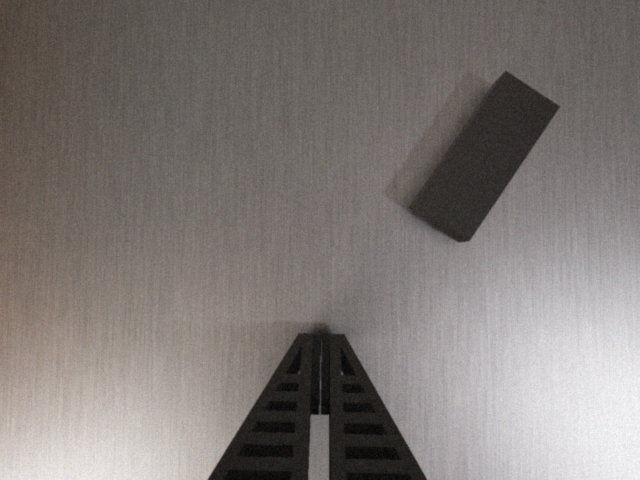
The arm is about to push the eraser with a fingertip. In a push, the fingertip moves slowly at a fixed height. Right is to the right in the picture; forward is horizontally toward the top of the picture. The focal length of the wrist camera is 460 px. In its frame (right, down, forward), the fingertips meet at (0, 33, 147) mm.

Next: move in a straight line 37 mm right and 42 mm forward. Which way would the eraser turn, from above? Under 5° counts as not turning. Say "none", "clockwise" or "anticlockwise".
none

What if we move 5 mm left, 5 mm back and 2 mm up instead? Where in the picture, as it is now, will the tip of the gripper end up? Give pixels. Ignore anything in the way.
(306, 358)
